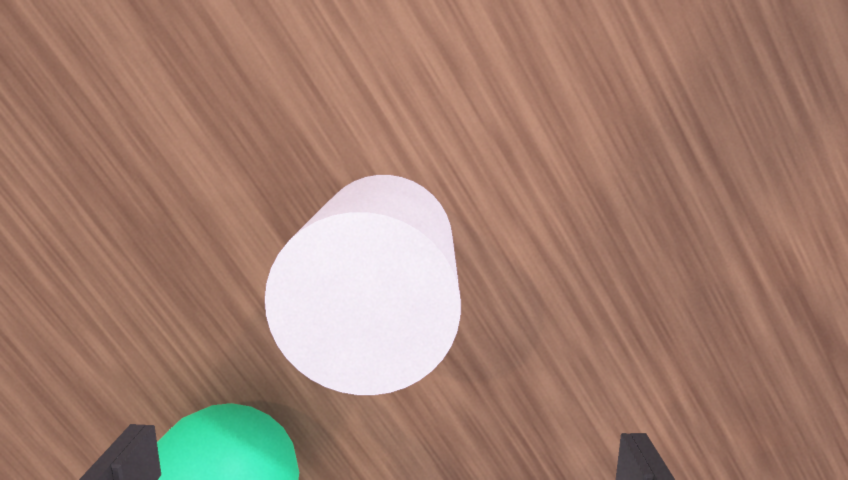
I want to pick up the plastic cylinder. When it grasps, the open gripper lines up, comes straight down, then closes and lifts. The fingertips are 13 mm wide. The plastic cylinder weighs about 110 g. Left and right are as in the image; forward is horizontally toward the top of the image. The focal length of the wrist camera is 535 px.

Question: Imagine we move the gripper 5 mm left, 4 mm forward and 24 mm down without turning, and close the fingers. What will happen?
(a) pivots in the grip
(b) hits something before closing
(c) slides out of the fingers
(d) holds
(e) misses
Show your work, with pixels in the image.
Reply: Open fingertips: [184, 379] and [571, 385]
Their height above the table: 58 mm
Way in: clear.
The fingers overlap it by 4 mm from their tips.
They meet a corner or a slope.
That's too steep for friction to hold.
Answer: c

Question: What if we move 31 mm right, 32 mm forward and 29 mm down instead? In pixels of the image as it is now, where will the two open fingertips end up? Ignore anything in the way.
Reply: [313, 276] and [710, 281]
